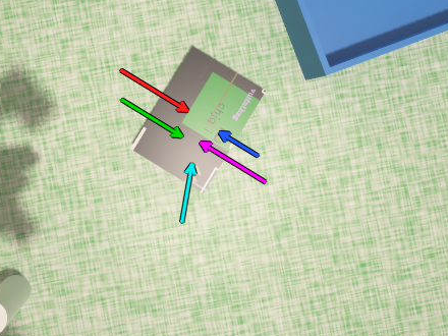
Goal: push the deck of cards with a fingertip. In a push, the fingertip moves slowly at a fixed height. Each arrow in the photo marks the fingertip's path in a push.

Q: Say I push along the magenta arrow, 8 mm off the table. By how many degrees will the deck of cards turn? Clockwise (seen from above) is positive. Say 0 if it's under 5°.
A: 22
